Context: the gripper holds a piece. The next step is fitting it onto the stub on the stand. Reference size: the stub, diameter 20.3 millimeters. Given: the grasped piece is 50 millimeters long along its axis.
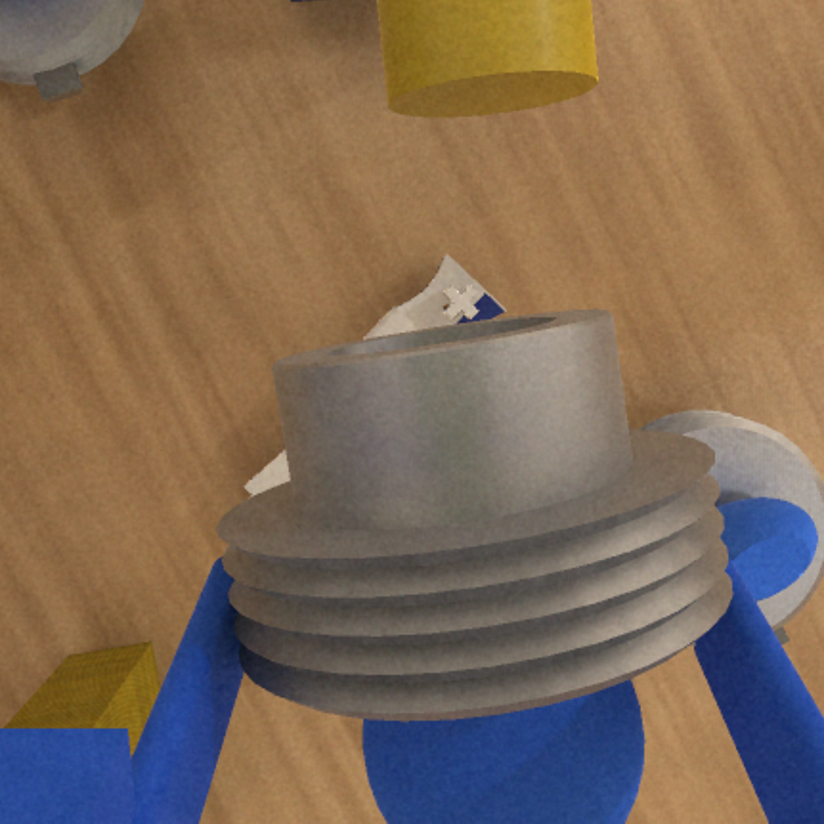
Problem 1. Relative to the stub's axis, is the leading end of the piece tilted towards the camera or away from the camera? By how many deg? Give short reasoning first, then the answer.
If it were straight, the piece would be seen about 92° from end-on
It's seen about 94° from end-on
Its tail end leans 94 - 92 = 2° away from the camera, so its leading end points towards the camera
Answer: 2° towards

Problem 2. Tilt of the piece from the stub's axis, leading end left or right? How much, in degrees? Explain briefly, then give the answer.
Leading end at (440, 335)
30 mm back along its center line: (490, 658)
If it were straight, that would be at (474, 663)
The difference has a component of 16.2 px right
At about 10.95 px/mm, that's 16.2 / 10.95 = 1.5 mm
Its tail end leans asin(1.5 / 30) = 3° that way, so its leading end points left
Answer: 3° left

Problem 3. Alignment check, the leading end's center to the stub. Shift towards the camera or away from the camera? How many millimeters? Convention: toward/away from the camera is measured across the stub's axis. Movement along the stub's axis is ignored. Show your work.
Leading end at (440, 335), stub at (492, 96)
Gap along the axis ≈ 22.1 mm
Pushed straight on, it lands at (415, 84)
Its miss has a component of 20.6 px towards the camera
Scale that way ≈ 2.13 px/mm
Offset = 20.6 / 2.13 = 9.7 mm
Answer: 9.7 mm away
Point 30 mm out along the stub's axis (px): (522, 403)
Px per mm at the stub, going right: 10.4
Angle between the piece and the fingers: 78°
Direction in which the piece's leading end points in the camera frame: [-0.15, -0.98, -0.09]
